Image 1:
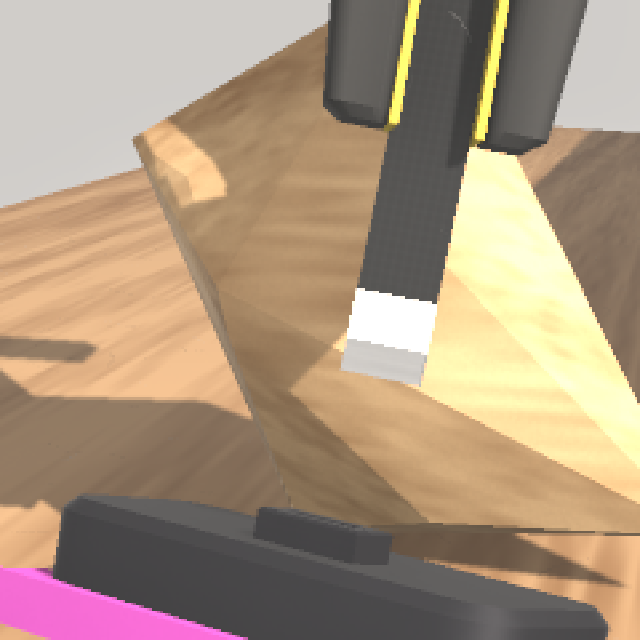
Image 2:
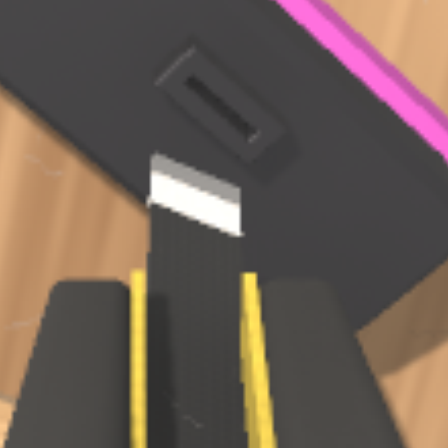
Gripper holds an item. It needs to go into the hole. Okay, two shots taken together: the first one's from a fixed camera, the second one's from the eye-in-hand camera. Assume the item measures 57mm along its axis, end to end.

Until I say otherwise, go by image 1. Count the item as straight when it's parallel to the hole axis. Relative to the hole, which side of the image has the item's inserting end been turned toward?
Left
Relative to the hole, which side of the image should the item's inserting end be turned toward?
Right
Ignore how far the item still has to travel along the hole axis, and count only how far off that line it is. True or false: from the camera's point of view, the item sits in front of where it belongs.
True
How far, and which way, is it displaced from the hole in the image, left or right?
3.6 mm right
